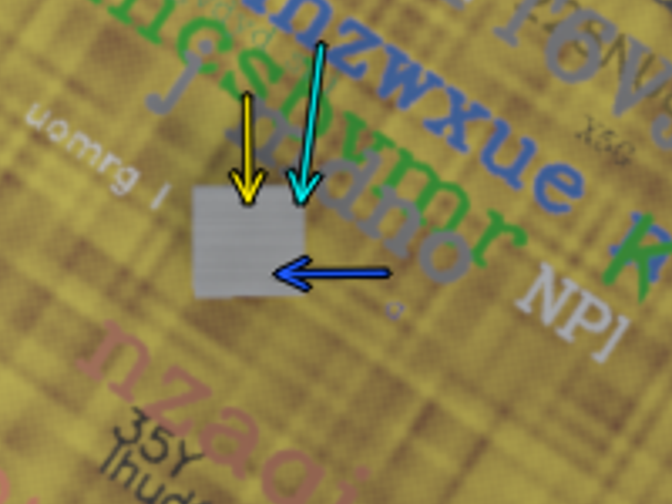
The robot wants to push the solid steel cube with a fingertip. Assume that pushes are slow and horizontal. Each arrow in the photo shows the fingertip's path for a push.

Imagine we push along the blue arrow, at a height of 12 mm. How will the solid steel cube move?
It slides, and turns clockwise by about 30° (seen from above).
